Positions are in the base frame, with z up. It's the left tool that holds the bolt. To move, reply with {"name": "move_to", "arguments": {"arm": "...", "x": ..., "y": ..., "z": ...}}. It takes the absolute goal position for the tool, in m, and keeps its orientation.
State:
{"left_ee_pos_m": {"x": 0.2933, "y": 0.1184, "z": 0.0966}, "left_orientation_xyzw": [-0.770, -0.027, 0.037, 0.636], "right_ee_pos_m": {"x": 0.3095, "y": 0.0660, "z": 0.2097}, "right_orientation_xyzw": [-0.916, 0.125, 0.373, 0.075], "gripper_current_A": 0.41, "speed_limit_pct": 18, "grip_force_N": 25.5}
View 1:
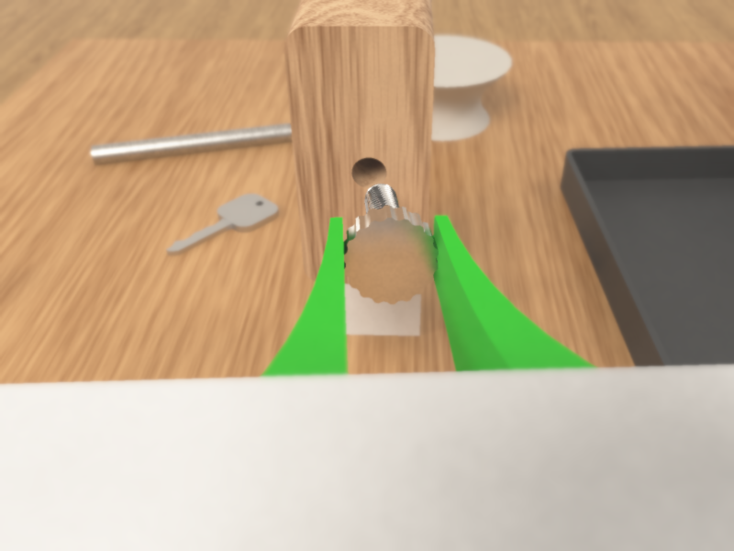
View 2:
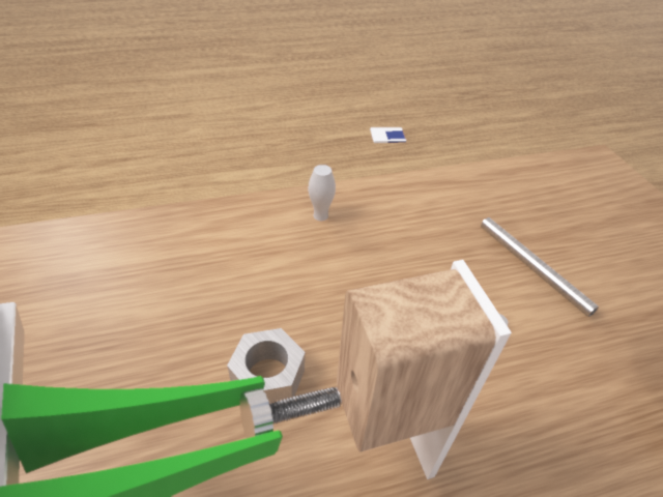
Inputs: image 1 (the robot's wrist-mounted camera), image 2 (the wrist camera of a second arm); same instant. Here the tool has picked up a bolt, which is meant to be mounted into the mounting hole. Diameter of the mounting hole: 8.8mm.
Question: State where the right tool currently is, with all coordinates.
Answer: {"x": 0.3095, "y": 0.0660, "z": 0.2097}
